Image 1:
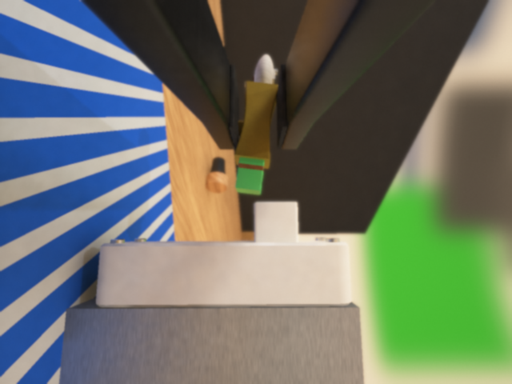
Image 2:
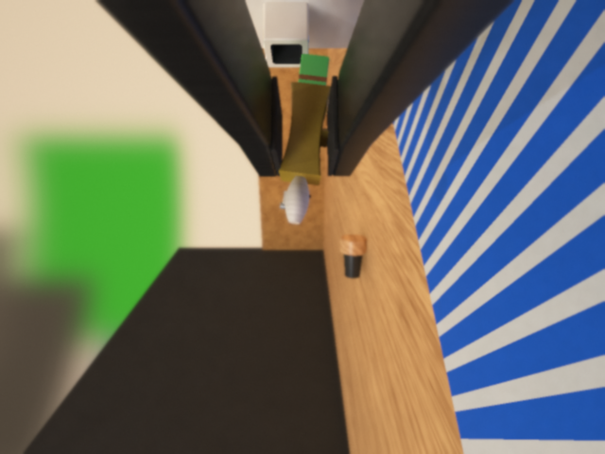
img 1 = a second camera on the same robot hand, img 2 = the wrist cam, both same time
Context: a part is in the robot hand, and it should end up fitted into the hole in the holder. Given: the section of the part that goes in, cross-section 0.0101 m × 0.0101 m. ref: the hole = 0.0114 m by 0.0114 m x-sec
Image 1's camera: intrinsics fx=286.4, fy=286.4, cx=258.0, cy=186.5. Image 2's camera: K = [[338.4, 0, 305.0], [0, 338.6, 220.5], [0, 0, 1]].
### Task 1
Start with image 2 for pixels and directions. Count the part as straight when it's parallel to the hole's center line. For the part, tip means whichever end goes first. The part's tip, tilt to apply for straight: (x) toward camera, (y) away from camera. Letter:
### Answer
y
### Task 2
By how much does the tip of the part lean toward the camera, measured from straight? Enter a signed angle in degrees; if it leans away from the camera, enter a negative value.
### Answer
2°
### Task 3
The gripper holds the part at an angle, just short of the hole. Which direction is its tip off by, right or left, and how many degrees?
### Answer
Right, 8 degrees
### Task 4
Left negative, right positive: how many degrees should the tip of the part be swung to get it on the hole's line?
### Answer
-8°
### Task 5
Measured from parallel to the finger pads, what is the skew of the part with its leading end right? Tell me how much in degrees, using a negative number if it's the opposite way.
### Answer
+8
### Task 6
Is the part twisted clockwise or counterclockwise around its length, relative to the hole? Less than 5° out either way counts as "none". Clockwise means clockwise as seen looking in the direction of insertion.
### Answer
none
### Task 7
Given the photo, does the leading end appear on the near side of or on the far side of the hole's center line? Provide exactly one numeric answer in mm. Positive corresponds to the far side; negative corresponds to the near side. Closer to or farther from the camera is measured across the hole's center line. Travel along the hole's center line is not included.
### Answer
-2.3
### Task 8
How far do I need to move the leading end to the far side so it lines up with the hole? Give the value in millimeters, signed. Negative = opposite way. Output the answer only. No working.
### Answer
+2.3
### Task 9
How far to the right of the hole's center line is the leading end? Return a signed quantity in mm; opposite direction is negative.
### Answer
+10.8
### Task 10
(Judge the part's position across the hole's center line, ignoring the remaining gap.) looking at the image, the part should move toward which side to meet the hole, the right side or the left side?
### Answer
the left side
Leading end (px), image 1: (248, 191)
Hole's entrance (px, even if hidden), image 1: (274, 204)
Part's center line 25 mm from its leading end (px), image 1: (256, 134)
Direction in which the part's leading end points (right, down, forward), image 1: [-0.13, 0.97, -0.20]
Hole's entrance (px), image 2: (286, 54)
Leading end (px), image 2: (315, 62)
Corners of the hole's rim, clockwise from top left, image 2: (270, 44), (301, 44), (301, 63), (273, 63)
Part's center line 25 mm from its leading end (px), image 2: (307, 126)
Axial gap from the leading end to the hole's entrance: 5.0 mm
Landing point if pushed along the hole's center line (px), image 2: (315, 50)
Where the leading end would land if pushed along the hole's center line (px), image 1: (248, 203)
